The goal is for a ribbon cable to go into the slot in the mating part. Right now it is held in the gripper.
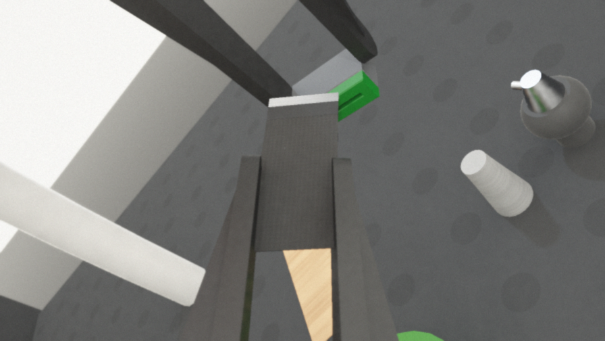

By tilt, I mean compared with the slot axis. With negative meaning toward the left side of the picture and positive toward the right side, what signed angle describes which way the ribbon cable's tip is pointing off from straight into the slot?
+2°

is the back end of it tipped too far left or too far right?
left

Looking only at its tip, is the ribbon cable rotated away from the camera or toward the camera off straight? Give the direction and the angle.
Toward the camera, 2°

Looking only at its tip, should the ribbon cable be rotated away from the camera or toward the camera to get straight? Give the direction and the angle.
Away from the camera, 2°

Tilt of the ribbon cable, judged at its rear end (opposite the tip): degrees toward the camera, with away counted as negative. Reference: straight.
-2°

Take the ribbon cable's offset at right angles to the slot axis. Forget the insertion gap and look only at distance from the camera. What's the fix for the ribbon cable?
Move it away from the camera.

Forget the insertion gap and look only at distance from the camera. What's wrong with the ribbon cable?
Too close to the camera.

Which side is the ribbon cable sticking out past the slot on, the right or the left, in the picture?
left

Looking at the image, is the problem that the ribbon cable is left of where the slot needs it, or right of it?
It's left of it.

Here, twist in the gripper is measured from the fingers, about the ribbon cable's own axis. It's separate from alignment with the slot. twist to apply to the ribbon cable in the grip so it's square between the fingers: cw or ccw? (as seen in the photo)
cw

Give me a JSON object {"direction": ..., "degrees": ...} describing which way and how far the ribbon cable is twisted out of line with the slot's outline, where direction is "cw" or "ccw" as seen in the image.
{"direction": "cw", "degrees": 31}
